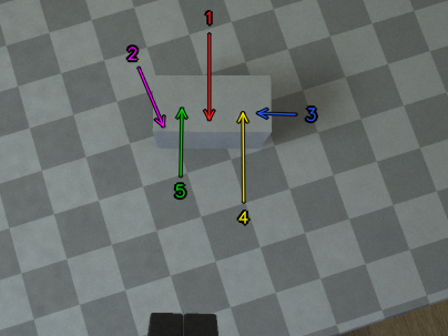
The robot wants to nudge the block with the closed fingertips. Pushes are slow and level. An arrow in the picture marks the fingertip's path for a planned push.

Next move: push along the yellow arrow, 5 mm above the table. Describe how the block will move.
It slides, and turns counterclockwise by about 30° (seen from above).
